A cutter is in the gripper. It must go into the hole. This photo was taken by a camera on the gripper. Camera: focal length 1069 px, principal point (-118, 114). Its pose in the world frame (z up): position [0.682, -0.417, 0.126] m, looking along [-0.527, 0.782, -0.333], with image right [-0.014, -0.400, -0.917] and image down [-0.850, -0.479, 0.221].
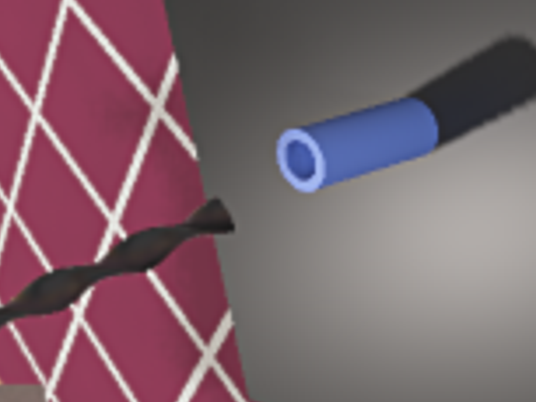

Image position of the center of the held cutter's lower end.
(224, 213)
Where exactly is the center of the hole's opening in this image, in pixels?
(300, 160)
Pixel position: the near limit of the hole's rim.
(314, 156)
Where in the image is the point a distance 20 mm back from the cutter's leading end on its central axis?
(95, 273)
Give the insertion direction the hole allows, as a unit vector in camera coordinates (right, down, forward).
[0.92, -0.22, 0.33]
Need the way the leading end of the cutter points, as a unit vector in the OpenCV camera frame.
[0.91, -0.37, 0.20]
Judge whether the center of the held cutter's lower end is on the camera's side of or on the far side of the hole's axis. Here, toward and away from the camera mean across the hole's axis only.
camera's side
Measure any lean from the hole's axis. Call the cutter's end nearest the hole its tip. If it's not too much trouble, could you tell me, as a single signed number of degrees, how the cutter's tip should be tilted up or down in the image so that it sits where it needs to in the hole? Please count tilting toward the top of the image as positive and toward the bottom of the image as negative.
-7°
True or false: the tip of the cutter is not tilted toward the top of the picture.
False
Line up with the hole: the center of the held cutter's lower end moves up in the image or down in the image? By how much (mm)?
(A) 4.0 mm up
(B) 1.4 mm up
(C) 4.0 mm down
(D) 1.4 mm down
A
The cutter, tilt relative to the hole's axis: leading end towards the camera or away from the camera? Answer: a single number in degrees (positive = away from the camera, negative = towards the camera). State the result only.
-9
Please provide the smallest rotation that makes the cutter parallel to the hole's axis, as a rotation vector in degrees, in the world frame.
[2, 11, 0]
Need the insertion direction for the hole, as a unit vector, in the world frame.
[0.00, 0.00, -1.00]
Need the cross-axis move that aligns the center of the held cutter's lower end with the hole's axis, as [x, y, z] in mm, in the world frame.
[-0.6, 6.4, 0.0]
